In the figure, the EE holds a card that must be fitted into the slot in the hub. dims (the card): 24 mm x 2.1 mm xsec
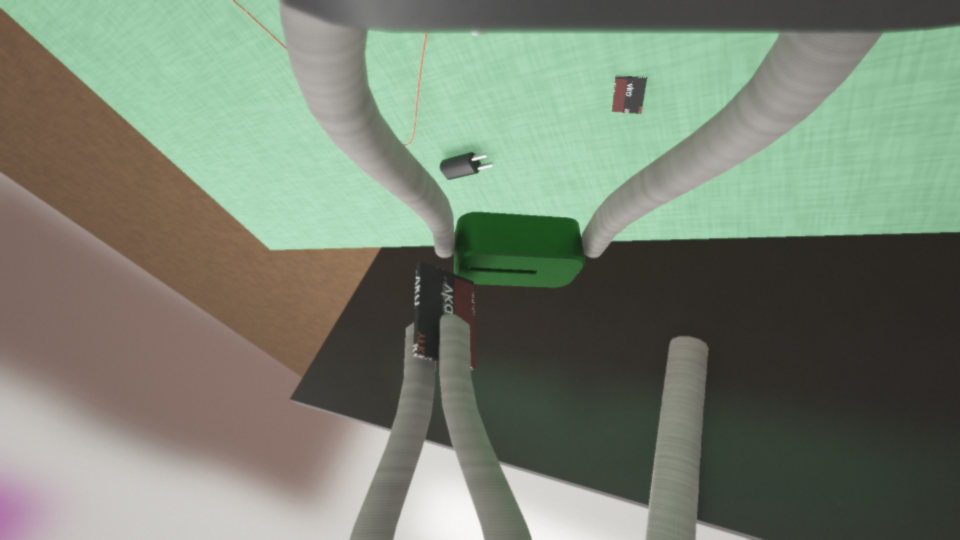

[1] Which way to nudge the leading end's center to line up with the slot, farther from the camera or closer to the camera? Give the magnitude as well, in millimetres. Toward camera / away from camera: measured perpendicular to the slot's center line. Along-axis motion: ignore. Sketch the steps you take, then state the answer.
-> Leading end at (446, 272), slot at (503, 270)
Gap along the axis ≈ 1.1 mm
Pushed straight in, it lands at (446, 269)
Its miss has a component of 3.4 px closer to the camera
Scale that way ≈ 1.33 px/mm
Offset = 3.4 / 1.33 = 2.6 mm
=> 2.6 mm farther

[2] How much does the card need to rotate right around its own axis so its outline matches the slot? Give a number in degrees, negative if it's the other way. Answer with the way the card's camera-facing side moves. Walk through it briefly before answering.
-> Across its leading end, its midline runs from (418, 261) to (471, 281)
Matched to the slot, that would run from (411, 270) to (480, 273)
So it's rolled about 34° right
=> -34

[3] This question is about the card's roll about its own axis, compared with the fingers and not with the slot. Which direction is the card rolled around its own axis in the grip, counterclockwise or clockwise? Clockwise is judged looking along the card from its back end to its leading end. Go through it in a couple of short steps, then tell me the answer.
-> Across its leading end, its midline runs from (418, 261) to (471, 281)
Square in the fingers, that would run from (427, 257) to (463, 285)
So it's rolled about 20° counterclockwise
=> counterclockwise

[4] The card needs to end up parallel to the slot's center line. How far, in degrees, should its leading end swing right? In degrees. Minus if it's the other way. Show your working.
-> Leading end at (446, 272)
10 mm back along its center line: (446, 298)
If it were straight, that would be at (446, 298)
The difference has a component of 0.0 px right
At about 2.96 px/mm, that's 0.0 / 2.96 = 0.0 mm
Its back end leans asin(0.0 / 10) = 0° that way
=> 0

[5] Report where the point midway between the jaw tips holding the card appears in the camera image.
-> (437, 321)

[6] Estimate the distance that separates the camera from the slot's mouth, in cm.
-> 15.6 cm

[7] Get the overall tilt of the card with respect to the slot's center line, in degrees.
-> 0
